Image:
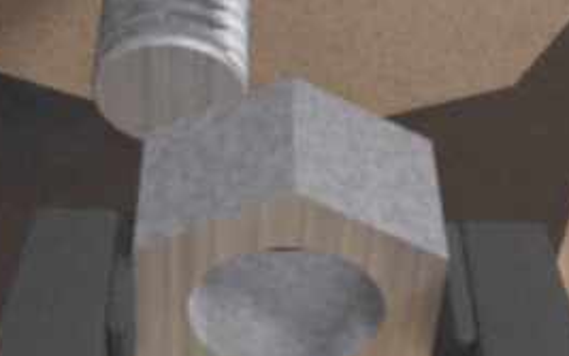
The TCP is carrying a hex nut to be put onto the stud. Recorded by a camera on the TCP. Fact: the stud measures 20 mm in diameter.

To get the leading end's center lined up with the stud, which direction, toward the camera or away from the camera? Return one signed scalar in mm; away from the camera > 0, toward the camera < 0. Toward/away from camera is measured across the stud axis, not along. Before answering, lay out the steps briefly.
Leading end at (284, 192), stud at (170, 96)
Gap along the axis ≈ 11.5 mm
Pushed straight on, it lands at (283, 117)
Its miss has a component of 16.9 px away from the camera
Scale that way ≈ 5.46 px/mm
Offset = 16.9 / 5.46 = 3.1 mm
=> -3.1

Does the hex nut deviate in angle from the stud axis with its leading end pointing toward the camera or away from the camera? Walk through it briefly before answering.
If it were straight, the hex nut would be seen about 52° from end-on
It's seen about 47° from end-on
Its rear end leans 52 - 47 = 5° toward the camera, so its leading end points away from the camera
=> Away

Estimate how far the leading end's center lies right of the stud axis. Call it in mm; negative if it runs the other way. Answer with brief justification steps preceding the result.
Leading end at (284, 192), stud at (170, 96)
Gap along the axis ≈ 11.5 mm
Pushed straight on, it lands at (283, 117)
Its miss has a component of 114.5 px right
Scale that way ≈ 8.14 px/mm
Offset = 114.5 / 8.14 = 14.1 mm
=> 14.1

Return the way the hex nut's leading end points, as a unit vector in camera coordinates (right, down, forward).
[0.01, -0.59, 0.81]

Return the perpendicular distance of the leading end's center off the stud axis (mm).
14.4 mm
